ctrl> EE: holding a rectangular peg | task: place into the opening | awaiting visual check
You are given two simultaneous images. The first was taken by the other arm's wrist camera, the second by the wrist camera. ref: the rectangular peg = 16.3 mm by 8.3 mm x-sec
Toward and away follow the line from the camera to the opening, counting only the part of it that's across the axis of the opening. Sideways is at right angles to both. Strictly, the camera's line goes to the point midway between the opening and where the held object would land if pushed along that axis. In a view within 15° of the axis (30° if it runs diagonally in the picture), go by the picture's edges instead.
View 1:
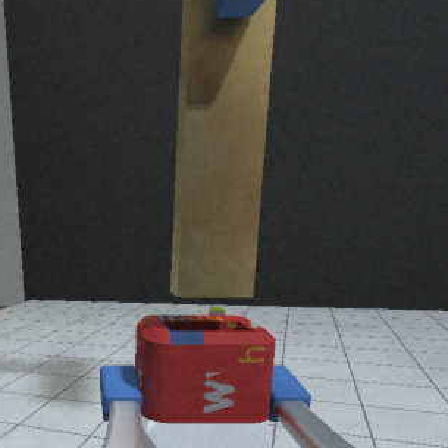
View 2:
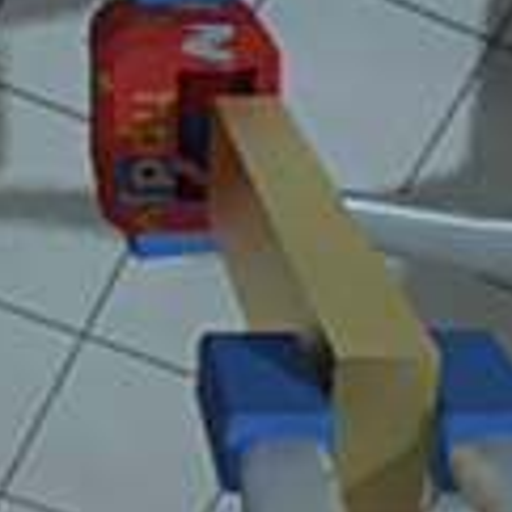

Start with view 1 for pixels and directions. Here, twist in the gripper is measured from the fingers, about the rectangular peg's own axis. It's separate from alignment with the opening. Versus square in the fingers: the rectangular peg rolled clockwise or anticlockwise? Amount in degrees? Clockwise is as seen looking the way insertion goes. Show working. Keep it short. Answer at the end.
Across its tip, its midline runs from [173, 294] to [246, 294]
Square in the fingers, that would run from [173, 294] to [246, 294]
So it's rolled about 0°
So: 0 degrees

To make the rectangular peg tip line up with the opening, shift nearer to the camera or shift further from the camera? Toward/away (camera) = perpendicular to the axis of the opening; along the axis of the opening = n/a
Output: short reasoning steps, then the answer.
View 1: tip at [210, 294], opening at [206, 325]
View 2: tip at [242, 156], opening at [214, 135]
Let g be the gap along the axis, d the offset away from view 1's camera, and s the offset to the right in view 1
s ≈ 0.5 mm
In view 1 it looks 7.1 mm out along the axis: 0.98 g + 0.21 d = 7.1
In view 2 it looks 2.1 mm across the axis (right is positive): -0.77 d + 0.63 s = 2.1
Solving: g = 7.7 mm, d = -2.3 mm
So: further

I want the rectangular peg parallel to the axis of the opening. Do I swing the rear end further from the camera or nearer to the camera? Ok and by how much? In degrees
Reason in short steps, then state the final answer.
If it were straight, the rectangular peg would be seen about 82° from end-on
It's seen about 82° from end-on
Its rear end leans 82 - 82 = 0°
So: 0 degrees
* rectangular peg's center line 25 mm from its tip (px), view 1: [216, 178]
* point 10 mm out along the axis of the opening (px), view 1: [208, 283]
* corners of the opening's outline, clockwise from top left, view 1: [162, 321], [238, 321], [254, 331], [170, 331]
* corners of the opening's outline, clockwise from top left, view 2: [175, 70], [257, 67], [252, 198], [173, 201]
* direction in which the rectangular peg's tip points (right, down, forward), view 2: [-0.01, -0.37, 0.93]
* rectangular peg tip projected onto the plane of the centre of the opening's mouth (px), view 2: [232, 136]
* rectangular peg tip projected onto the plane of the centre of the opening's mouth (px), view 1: [208, 328]

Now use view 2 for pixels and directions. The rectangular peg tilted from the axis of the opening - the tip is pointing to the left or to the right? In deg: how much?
0 degrees

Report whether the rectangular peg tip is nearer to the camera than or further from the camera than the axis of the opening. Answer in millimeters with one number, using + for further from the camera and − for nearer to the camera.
+1.1
